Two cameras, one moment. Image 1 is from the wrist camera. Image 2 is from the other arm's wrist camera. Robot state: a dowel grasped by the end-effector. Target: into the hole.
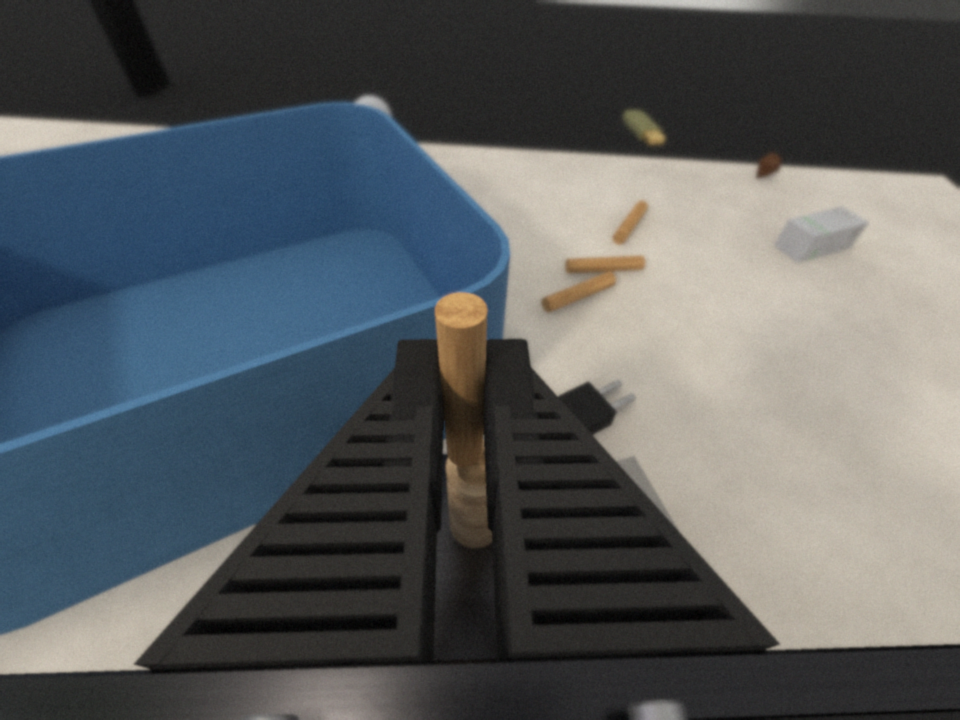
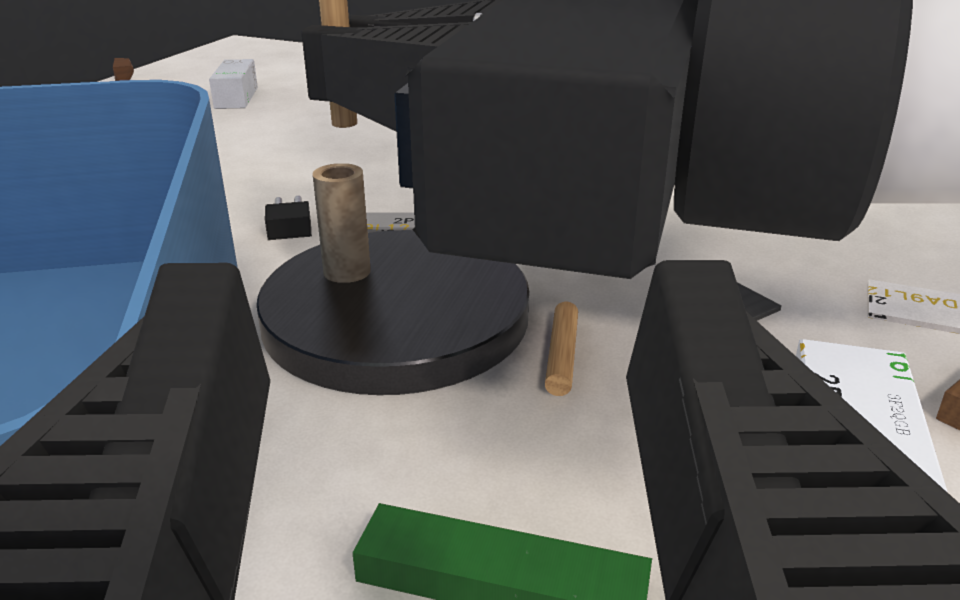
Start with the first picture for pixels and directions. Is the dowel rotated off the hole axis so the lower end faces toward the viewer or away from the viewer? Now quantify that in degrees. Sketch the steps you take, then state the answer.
If it were straight, the dowel would be seen about 30° from end-on
It's seen about 30° from end-on
Its tail end leans 30 - 30 = 0°
Final answer: 0°
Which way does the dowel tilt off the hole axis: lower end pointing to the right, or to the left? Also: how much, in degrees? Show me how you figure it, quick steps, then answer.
Lower end at (464, 450)
30 mm back along its center line: (462, 357)
If it were straight, that would be at (464, 357)
The difference has a component of 2.2 px to the left
At about 6.1 px/mm, that's 2.2 / 6.1 = 0.4 mm
Its tail end leans asin(0.4 / 30) = 1° that way, so its lower end points to the right
Final answer: 1° right
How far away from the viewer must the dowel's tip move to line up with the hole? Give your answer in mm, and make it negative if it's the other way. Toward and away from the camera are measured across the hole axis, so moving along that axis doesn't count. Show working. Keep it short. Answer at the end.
The first picture: lower end at (464, 450), hole at (477, 466)
The second picture: lower end at (344, 123), hole at (337, 172)
Let g be the gap along the axis, d the offset away from the first picture's camera, and s the offset to the right in the first picture
s ≈ -3.0 mm
In the first picture it looks 3.2 mm out along the axis: 0.47 g + 0.88 d + 0.02 s = 3.2
In the second picture it looks 14.2 mm out along the axis: 0.93 g + 0.17 d + 0.32 s = 14.2
Solving: g = 17.3 mm, d = -5.5 mm
Final answer: 5.5
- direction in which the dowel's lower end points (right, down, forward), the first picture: [-0.01, 0.66, 0.75]
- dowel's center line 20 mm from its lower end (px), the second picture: (338, 56)
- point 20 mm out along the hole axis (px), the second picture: (331, 110)
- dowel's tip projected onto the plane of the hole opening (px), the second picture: (349, 177)
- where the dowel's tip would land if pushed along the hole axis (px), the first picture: (465, 487)
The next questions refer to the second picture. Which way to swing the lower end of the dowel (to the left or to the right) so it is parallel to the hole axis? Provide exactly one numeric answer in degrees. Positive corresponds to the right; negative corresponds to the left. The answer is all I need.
0
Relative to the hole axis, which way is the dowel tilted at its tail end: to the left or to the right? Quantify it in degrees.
0°
